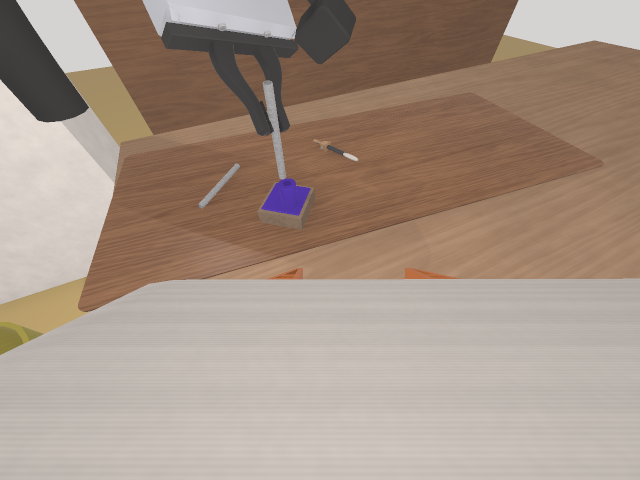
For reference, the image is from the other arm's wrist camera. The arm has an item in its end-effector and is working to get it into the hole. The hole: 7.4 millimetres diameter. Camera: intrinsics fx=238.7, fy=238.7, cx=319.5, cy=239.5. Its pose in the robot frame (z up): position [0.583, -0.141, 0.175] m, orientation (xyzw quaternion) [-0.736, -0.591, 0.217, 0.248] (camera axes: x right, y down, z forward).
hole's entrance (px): (286, 183)
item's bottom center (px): (282, 176)
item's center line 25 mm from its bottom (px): (278, 152)
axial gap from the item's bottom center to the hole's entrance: 5 mm
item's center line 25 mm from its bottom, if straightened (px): (278, 151)
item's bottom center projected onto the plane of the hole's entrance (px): (283, 181)

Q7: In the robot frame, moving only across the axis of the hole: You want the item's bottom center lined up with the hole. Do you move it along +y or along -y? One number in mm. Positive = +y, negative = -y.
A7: 3

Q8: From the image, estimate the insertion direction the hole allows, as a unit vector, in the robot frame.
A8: [0.00, 0.00, -1.00]

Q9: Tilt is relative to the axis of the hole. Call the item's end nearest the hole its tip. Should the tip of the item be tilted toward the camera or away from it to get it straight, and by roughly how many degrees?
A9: Toward the camera, 6°

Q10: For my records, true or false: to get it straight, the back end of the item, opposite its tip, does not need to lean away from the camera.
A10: False

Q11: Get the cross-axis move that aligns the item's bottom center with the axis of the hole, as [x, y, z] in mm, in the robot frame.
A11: [3.5, 2.6, 0.0]

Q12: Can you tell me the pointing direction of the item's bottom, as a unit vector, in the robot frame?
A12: [-0.10, -0.01, -0.99]

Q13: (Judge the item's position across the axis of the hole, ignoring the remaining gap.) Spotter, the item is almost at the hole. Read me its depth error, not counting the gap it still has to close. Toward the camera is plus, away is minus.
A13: -3 mm

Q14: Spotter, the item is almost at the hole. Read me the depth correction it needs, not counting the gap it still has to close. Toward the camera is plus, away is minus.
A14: +3 mm

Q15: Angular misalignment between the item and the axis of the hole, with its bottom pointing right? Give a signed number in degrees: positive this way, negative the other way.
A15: -1
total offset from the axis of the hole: 4 mm
